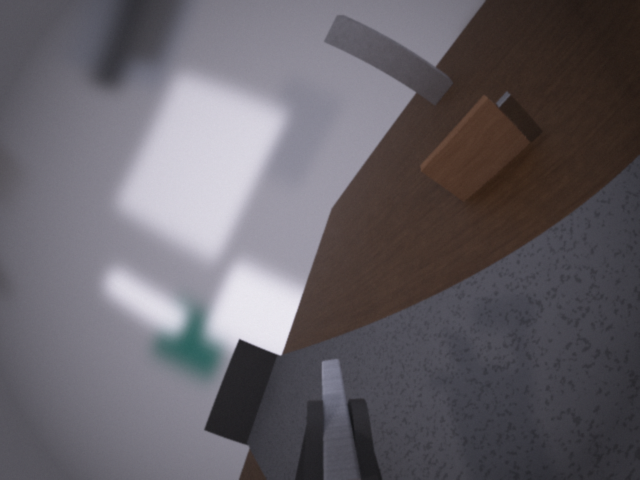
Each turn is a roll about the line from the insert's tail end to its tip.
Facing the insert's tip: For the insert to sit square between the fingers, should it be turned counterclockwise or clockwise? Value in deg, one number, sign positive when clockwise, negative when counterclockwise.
-9

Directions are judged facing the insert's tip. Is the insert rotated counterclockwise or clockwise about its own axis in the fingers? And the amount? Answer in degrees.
9° clockwise

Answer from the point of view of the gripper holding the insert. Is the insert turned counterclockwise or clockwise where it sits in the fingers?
Counterclockwise
